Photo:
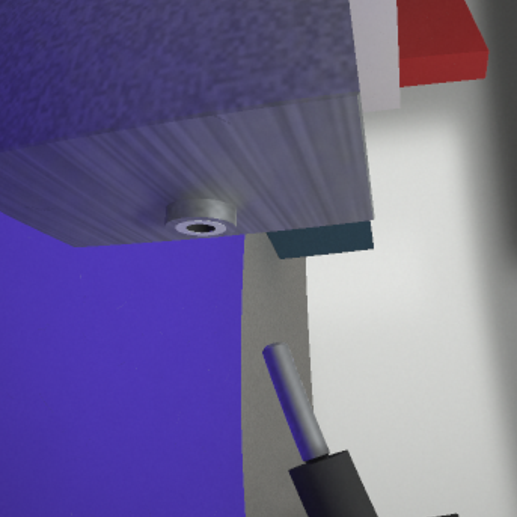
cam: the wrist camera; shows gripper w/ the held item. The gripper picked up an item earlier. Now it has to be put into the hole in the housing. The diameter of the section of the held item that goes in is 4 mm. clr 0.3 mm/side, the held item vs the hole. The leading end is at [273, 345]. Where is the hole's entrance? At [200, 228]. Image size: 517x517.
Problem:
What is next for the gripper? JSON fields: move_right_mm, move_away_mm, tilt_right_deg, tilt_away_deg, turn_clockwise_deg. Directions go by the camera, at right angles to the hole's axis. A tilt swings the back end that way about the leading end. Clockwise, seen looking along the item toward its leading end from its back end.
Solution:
{"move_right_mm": -10.1, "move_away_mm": -1.3, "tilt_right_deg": -13, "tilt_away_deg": 11, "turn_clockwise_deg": 0}

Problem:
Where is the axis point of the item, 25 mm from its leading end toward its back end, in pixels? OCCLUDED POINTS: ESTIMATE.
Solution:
[337, 504]

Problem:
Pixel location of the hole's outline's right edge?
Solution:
[215, 228]

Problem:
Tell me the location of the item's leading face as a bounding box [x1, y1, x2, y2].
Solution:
[264, 341, 282, 348]

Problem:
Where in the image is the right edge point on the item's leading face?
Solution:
[282, 342]

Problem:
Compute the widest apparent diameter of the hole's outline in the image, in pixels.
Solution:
30 px

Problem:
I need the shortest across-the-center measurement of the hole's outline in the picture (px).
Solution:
9 px

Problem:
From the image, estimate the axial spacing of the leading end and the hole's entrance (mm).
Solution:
18 mm

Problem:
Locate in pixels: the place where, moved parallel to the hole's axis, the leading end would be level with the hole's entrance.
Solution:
[266, 230]

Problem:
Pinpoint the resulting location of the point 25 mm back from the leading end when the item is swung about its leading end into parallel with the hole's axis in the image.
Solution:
[293, 507]

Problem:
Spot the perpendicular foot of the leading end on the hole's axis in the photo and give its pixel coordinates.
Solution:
[203, 346]
